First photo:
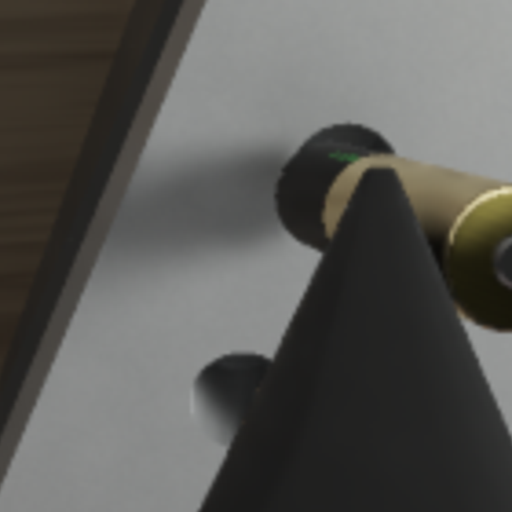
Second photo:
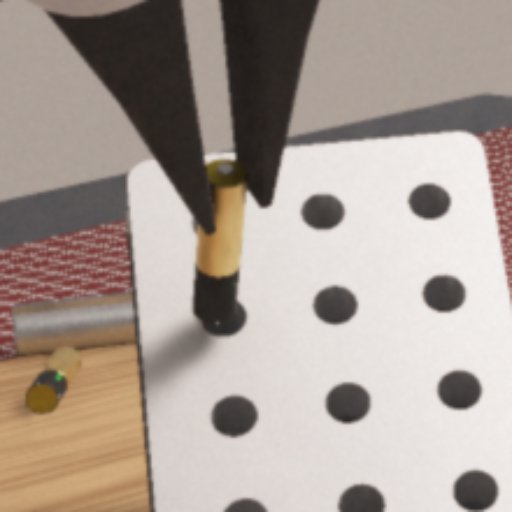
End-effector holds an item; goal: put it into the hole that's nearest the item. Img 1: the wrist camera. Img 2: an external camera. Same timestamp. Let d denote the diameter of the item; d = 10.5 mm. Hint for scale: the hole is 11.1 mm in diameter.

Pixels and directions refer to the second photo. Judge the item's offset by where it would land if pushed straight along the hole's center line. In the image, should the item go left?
No

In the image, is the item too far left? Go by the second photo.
Yes

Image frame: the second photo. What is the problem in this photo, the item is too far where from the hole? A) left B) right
A

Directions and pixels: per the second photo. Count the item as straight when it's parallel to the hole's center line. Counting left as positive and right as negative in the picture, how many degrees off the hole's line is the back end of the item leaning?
-6°

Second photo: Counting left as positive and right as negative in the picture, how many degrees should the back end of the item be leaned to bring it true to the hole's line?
6°

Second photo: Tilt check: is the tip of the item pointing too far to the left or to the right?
left

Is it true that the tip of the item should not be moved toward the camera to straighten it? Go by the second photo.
Yes

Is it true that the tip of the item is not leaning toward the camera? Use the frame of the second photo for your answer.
No

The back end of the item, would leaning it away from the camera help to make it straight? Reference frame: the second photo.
No

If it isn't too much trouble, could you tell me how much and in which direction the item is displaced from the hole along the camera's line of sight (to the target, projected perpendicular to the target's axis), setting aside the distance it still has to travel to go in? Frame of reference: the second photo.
1.0 mm toward the camera
